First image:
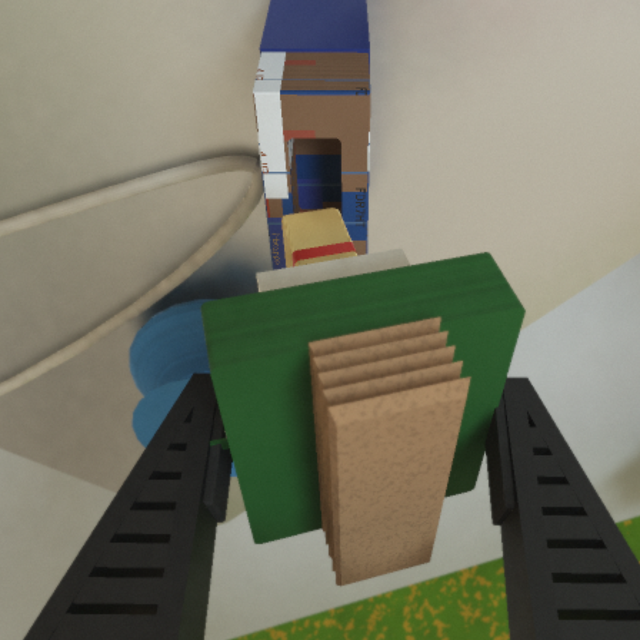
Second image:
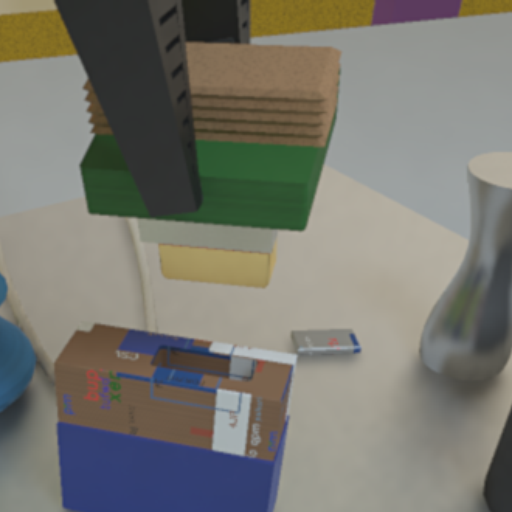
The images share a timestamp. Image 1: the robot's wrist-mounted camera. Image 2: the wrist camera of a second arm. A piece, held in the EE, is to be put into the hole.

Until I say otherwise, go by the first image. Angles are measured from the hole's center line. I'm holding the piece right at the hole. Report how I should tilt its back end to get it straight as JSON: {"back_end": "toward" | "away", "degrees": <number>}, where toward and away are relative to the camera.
{"back_end": "toward", "degrees": 2}
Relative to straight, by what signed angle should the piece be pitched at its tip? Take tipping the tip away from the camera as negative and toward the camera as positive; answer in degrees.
-2°
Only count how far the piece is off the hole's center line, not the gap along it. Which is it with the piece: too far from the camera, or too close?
Too close to the camera, 2.3 mm.
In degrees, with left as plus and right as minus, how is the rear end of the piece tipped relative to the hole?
-14°
